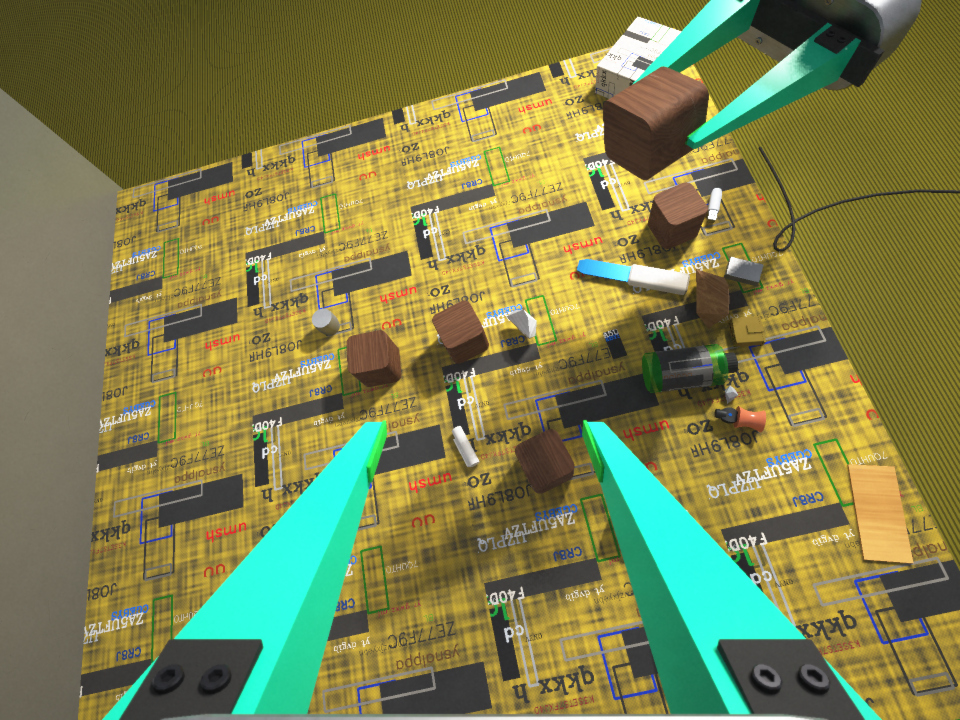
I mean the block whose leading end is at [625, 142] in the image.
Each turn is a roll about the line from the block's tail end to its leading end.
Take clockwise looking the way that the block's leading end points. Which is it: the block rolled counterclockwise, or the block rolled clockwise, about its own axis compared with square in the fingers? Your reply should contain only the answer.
Clockwise
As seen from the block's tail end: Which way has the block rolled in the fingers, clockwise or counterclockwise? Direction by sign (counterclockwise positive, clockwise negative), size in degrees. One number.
-13
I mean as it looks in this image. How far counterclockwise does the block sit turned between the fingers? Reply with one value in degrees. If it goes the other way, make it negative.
+13
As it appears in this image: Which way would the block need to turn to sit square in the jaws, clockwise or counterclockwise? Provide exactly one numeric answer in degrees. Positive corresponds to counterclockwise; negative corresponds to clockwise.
-13
